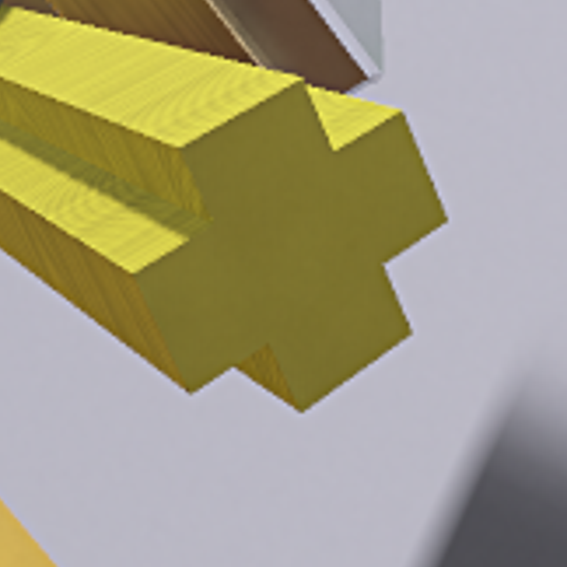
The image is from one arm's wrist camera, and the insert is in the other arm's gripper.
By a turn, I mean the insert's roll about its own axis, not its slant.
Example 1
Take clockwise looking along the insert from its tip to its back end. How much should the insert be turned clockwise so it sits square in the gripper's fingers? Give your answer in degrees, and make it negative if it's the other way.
-14
